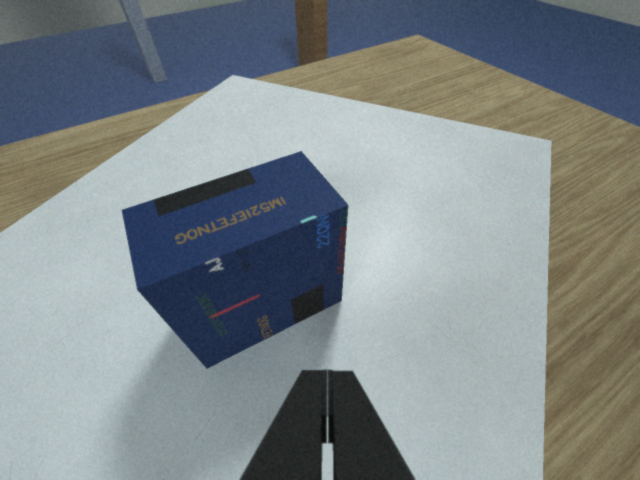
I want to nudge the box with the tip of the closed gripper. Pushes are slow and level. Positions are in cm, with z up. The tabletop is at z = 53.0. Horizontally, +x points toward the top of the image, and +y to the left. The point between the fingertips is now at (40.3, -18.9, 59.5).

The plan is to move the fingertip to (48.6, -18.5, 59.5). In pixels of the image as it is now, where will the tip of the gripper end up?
(317, 208)

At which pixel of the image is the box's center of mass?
(252, 263)

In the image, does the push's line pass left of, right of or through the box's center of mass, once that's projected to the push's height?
Right of it

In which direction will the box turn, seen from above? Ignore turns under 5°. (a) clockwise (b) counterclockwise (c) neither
b
